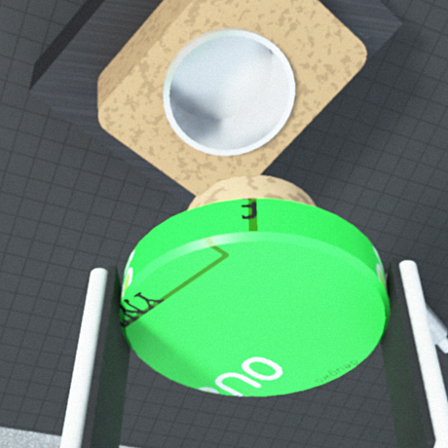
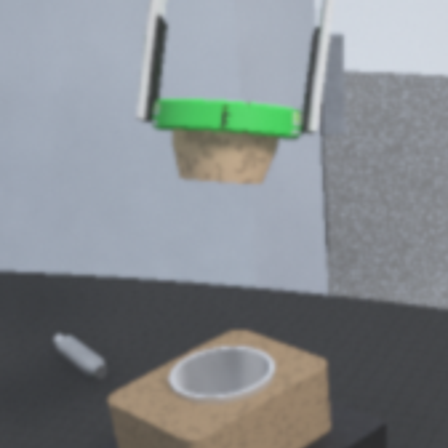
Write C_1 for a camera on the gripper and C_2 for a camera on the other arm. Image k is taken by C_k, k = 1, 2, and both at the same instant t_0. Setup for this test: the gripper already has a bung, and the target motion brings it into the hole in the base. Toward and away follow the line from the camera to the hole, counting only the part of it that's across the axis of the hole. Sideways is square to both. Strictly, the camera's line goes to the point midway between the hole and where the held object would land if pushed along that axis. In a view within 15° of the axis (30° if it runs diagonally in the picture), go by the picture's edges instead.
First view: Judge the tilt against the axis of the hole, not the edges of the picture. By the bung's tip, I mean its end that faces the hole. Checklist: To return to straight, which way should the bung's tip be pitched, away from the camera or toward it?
The tip should be pitched 12.6° away from the camera.
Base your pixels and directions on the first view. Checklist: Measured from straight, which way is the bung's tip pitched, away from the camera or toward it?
The tip is pitched 12.6° toward the camera.
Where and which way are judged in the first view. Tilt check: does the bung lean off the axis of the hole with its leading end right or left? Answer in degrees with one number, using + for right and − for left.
14.2
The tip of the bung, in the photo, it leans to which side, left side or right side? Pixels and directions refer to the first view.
right
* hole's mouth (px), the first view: (230, 95)
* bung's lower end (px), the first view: (252, 223)
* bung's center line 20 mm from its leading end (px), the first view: (254, 307)
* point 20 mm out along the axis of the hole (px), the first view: (242, 123)
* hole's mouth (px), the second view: (221, 371)
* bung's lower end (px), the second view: (220, 181)
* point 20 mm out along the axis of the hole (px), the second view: (215, 318)
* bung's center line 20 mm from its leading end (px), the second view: (227, 118)
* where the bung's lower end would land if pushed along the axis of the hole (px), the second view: (240, 368)
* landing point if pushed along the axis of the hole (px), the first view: (206, 99)
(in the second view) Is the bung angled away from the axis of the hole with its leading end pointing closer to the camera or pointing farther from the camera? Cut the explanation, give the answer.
closer
